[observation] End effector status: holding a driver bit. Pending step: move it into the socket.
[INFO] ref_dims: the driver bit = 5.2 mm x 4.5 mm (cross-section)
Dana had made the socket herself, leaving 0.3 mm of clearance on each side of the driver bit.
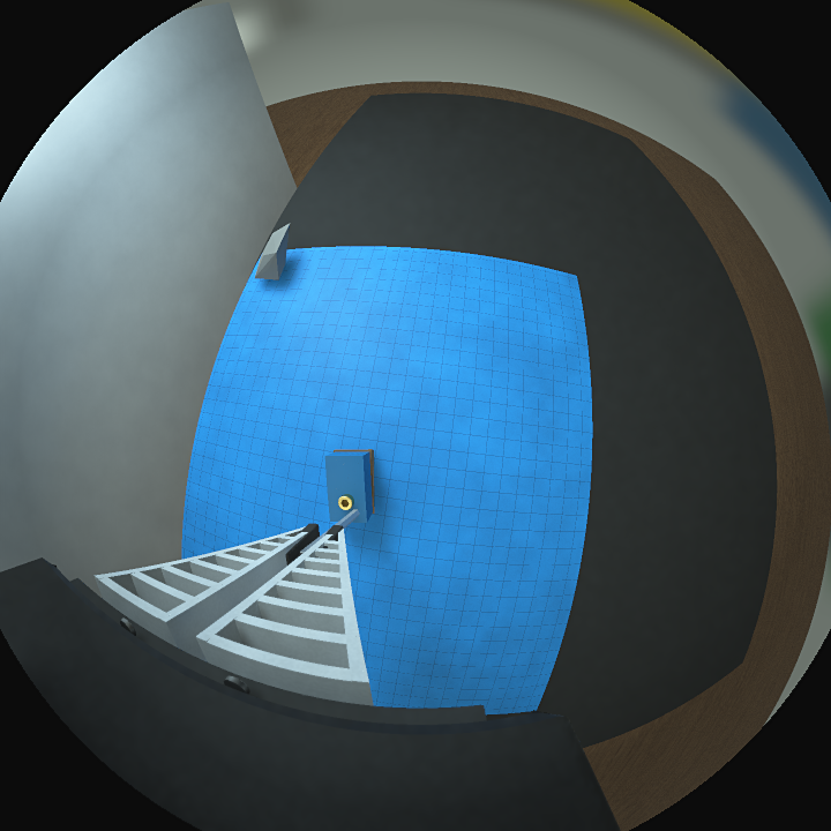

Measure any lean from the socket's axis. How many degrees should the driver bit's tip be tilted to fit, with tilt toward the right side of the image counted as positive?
-8.2°
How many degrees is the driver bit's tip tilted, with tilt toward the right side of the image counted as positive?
8.2°
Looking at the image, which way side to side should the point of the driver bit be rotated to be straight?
Left
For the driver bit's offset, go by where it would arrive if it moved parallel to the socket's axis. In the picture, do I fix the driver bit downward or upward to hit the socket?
Fix it upward in the picture.
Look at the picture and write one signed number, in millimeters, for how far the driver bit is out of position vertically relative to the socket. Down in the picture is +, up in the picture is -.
+3 mm
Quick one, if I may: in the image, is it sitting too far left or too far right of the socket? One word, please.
right
